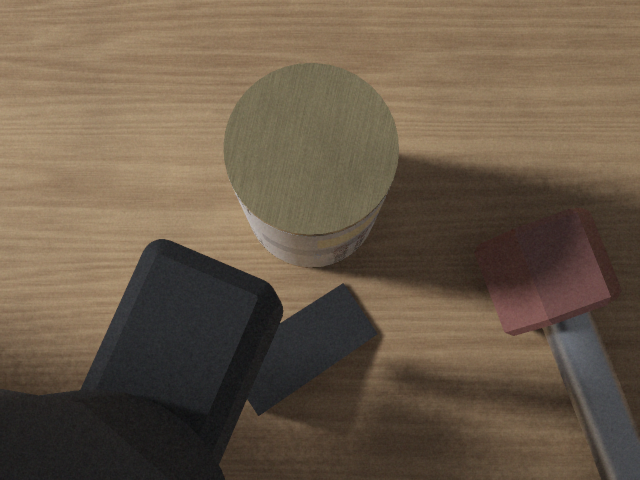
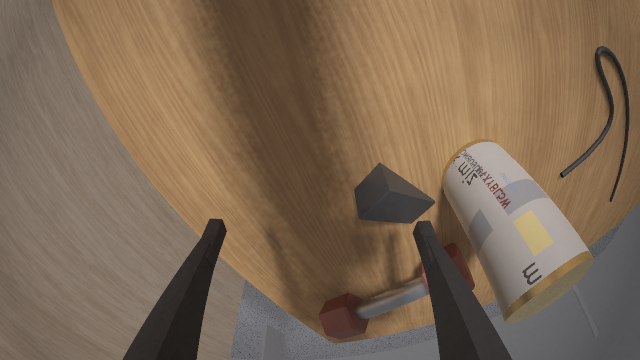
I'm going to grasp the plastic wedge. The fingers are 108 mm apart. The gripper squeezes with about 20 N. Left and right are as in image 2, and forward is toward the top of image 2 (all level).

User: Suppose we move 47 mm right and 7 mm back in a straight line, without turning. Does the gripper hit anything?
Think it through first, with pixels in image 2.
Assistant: Path of the gripper's tip: (319, 228) to (399, 235)
Height above the table: 60 mm to 60 mm
After 34 mm, a finger hits the can at (516, 310).
Answer: Yes
